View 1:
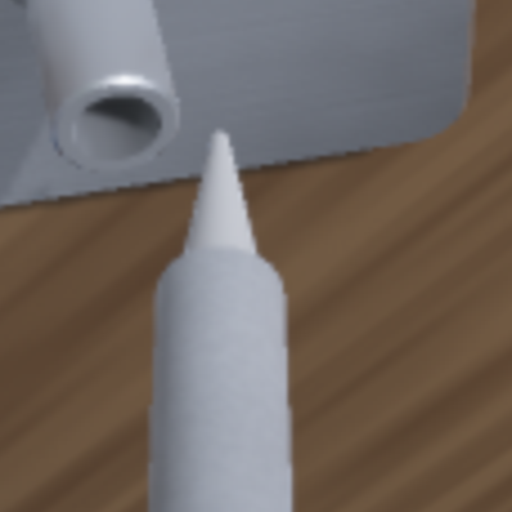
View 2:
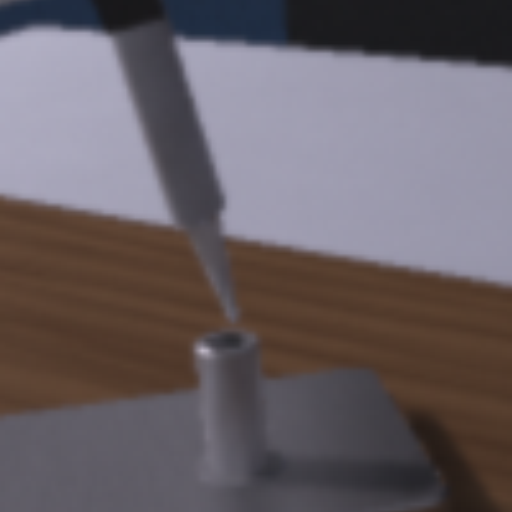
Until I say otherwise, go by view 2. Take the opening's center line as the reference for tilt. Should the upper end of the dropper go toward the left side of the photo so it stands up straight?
No
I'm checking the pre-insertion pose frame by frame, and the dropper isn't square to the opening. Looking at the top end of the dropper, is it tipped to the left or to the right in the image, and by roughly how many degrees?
To the left, about 11.1°
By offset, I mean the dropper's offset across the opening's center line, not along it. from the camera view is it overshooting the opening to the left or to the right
to the right
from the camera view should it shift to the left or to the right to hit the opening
to the left
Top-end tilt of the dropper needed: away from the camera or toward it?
The top end needs tilting 11.4° away from the camera.
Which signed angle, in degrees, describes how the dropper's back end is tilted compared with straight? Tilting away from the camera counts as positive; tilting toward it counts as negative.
-11.4°
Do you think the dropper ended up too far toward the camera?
No
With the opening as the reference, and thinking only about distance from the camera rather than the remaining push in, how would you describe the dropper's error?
Further from the camera than the target
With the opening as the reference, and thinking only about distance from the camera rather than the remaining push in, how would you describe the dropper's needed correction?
Closer to the camera
